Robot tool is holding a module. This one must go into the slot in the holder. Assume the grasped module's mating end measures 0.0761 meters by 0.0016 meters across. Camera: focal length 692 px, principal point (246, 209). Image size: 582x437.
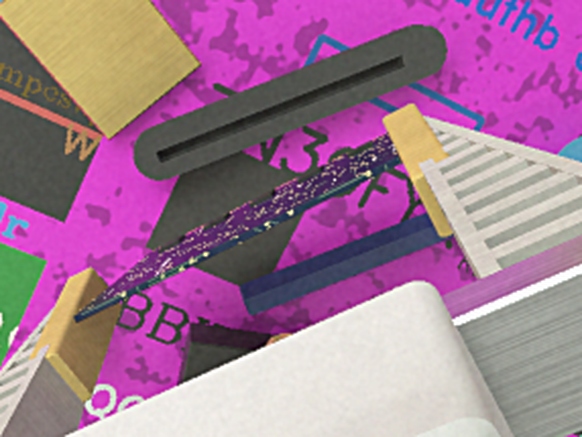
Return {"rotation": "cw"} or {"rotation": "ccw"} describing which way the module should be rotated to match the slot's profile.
{"rotation": "cw"}
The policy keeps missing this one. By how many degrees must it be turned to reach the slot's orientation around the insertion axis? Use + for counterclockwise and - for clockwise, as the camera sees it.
-7.7°
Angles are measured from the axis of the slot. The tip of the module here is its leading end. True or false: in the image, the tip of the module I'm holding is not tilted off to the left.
True
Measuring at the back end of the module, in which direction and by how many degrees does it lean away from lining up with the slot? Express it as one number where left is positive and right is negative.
+14.9°
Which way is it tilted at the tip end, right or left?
right
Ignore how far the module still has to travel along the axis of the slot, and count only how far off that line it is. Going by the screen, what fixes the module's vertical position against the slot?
Bring it higher
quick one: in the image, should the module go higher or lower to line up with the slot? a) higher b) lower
a
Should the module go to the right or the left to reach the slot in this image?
The right
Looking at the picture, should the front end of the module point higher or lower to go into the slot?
higher
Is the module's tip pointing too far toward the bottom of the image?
Yes
